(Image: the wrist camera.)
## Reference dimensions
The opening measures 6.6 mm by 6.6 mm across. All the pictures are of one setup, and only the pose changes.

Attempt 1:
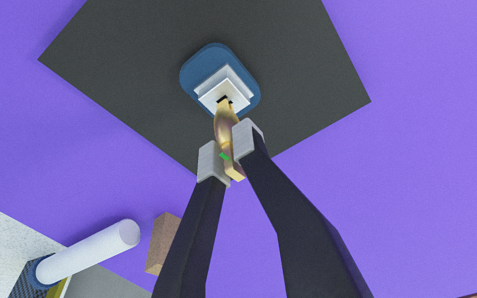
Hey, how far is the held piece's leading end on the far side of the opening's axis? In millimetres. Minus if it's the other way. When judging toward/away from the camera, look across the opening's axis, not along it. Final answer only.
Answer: 0.1
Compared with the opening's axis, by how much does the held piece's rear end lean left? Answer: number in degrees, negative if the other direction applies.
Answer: -4
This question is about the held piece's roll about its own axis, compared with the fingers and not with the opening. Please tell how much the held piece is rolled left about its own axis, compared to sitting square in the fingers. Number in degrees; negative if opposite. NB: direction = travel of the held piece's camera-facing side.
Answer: 0
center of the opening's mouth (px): [224, 102]
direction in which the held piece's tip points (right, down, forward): [-0.14, -0.72, 0.68]

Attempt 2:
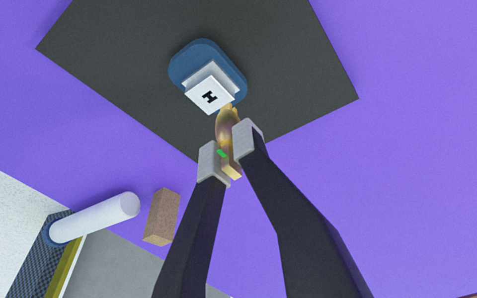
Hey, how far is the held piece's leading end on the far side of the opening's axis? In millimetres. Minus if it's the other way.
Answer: -1.4
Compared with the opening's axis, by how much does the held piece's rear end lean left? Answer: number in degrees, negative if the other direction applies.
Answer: -3
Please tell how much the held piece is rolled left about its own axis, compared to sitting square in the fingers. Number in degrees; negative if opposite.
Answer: 0
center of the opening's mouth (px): [209, 97]
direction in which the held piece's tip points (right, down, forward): [-0.06, -0.66, 0.74]

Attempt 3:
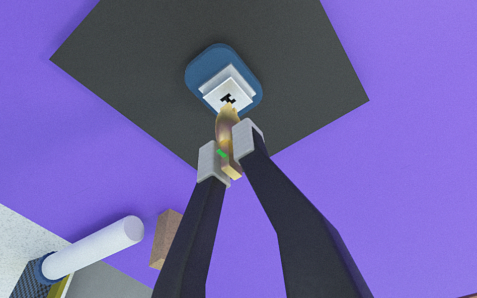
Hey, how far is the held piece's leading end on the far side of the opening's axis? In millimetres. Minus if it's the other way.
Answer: 0.0
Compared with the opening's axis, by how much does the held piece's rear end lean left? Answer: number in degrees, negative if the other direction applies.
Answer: 0
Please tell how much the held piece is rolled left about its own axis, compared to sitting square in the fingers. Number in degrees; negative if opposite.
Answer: 0
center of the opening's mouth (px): [228, 100]
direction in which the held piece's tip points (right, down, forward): [-0.06, -0.66, 0.74]

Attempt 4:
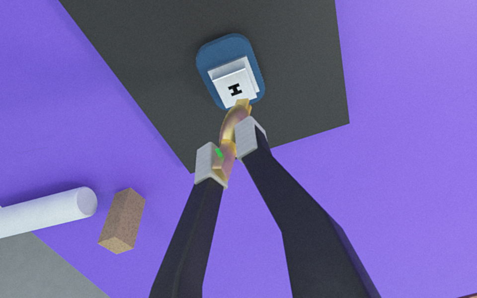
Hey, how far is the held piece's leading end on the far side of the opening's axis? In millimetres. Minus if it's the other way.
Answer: -1.1
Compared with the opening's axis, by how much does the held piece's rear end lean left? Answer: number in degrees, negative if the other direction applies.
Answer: 17
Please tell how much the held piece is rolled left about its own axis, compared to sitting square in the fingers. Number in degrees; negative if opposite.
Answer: -21
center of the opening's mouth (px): [235, 89]
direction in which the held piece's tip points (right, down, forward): [0.22, -0.73, 0.64]

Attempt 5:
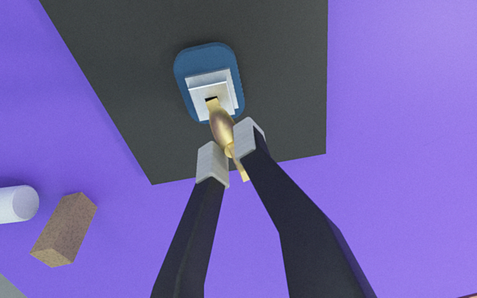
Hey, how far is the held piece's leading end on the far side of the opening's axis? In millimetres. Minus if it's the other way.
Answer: 0.0
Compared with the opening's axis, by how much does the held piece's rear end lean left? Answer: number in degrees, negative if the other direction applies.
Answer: -19
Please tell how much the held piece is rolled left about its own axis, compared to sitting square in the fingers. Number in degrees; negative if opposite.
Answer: -27
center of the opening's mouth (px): [212, 102]
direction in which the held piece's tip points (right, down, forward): [-0.36, -0.73, 0.58]

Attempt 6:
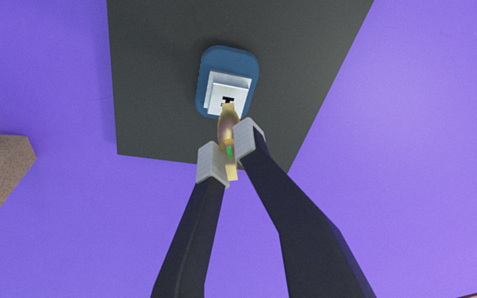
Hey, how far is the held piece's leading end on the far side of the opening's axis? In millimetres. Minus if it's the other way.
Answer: -2.0
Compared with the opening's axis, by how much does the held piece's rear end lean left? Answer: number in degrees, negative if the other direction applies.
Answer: 1
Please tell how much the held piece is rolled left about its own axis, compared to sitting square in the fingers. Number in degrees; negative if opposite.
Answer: -31
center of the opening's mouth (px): [227, 102]
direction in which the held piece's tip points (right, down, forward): [-0.06, -0.68, 0.73]

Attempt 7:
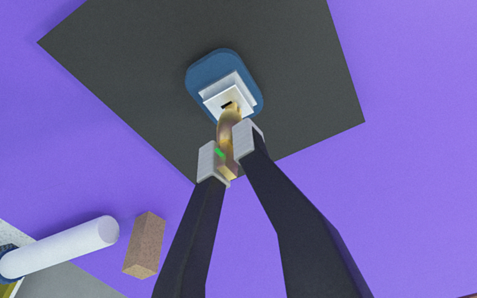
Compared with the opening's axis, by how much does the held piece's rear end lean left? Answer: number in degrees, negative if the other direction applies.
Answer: 6
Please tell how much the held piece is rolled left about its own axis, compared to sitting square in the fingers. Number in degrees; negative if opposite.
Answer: -4
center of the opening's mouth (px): [228, 108]
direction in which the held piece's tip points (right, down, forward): [0.04, -0.67, 0.74]

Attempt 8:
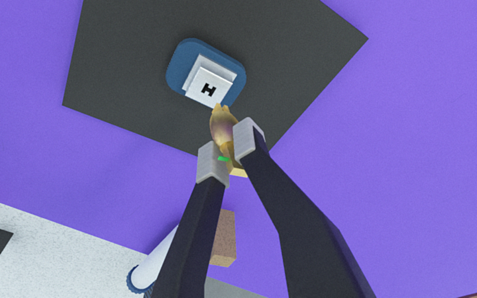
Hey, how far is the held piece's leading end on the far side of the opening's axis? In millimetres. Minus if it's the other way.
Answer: 2.6
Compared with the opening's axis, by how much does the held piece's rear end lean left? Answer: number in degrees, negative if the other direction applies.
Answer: -11
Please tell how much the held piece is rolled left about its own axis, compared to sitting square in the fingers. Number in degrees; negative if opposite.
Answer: 24
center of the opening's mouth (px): [208, 90]
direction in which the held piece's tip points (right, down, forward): [-0.24, -0.66, 0.71]
